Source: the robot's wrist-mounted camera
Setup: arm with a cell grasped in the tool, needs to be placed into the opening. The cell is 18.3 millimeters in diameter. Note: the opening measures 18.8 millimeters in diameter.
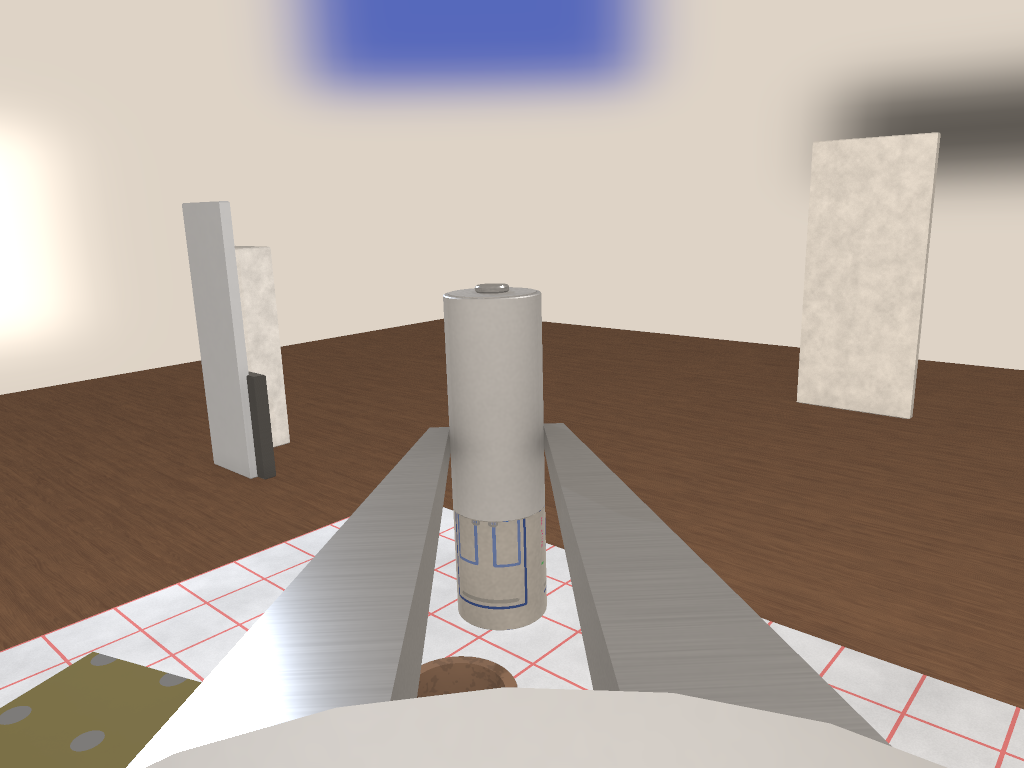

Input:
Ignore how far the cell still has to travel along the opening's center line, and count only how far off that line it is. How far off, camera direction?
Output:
16.2 mm too far from the camera.
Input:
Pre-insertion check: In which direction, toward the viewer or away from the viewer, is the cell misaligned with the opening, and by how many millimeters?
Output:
Away from the viewer, 16.2 mm
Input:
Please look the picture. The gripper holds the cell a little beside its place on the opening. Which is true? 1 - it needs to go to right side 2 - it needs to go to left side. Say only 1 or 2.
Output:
2
